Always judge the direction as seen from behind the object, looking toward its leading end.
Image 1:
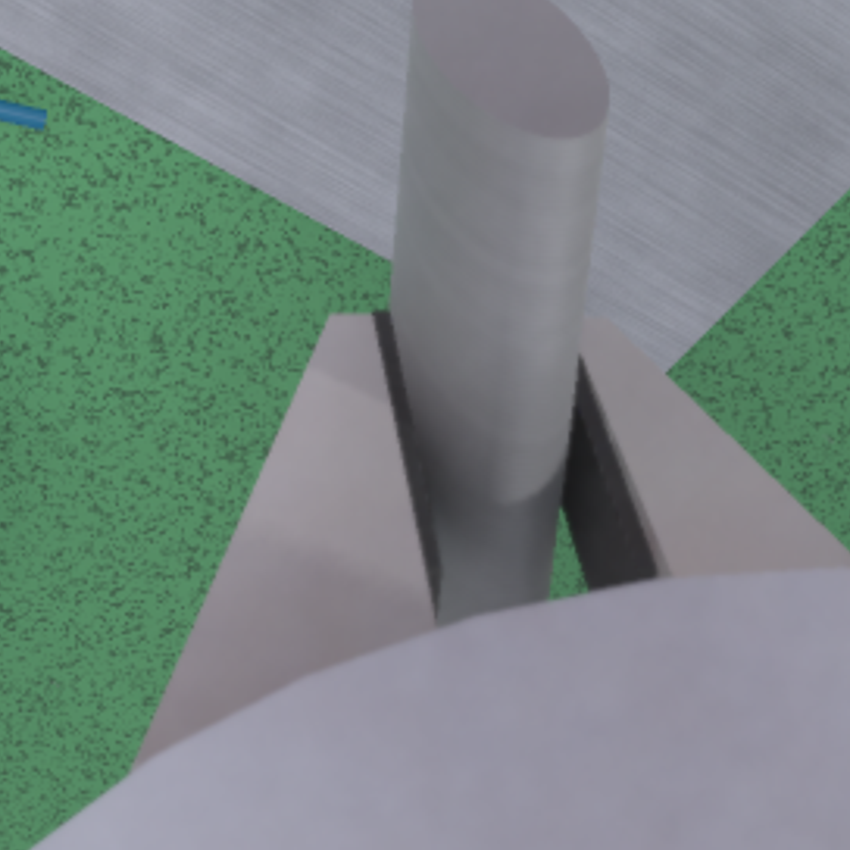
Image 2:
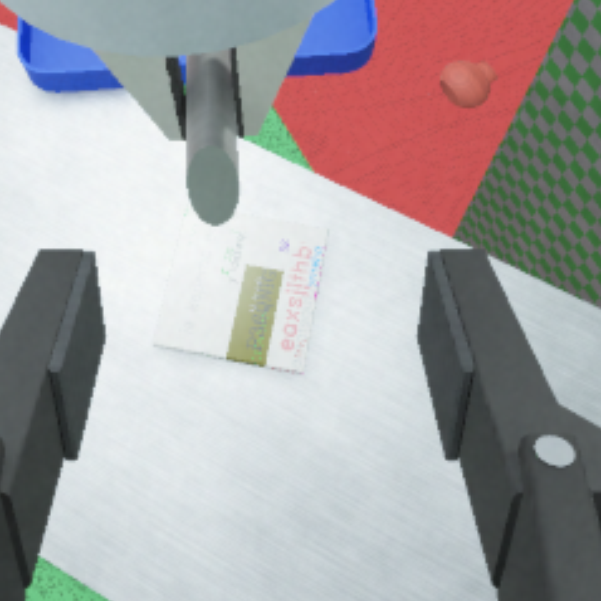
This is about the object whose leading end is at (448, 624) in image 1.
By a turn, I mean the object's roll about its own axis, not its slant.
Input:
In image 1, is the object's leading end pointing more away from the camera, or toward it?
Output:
away
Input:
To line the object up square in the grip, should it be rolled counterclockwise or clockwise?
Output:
clockwise
